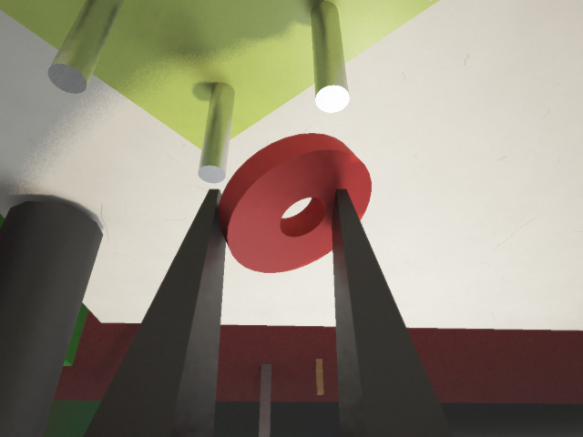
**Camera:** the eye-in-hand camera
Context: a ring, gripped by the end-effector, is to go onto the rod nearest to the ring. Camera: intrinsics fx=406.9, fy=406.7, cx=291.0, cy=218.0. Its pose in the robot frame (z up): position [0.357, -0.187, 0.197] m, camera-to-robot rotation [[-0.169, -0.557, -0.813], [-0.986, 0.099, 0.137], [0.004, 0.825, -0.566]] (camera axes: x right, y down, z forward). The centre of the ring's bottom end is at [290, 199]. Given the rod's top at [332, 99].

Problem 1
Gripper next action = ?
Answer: Tilt the ring's tail end 25 degrees left and 8 degrees farther from the camera, pivoting on its leading end. Move the ring 15.5 mm right and 7.9 mm farther from the camera. Then push it straight on.
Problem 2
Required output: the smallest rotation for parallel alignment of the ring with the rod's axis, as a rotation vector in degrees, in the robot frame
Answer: [-26, -5, 0]
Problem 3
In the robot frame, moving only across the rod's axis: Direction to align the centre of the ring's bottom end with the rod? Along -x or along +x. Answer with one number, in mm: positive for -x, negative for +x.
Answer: 9.2
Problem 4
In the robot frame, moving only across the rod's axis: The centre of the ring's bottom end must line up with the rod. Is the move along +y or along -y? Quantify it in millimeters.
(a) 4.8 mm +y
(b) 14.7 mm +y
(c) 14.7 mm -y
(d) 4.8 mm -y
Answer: c
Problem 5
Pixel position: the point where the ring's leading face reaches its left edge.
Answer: [219, 227]
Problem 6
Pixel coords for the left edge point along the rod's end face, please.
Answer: [315, 100]
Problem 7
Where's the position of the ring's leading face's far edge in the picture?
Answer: [299, 244]
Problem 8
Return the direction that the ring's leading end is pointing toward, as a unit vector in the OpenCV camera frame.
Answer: [-0.42, -0.64, 0.64]
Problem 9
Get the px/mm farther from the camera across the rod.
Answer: 2.1
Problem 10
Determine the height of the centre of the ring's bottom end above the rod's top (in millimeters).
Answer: 53.0 mm
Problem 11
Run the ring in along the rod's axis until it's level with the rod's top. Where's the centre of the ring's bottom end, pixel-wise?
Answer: [290, 85]
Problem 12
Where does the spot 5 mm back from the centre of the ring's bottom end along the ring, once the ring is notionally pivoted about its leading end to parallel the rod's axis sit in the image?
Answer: [290, 213]
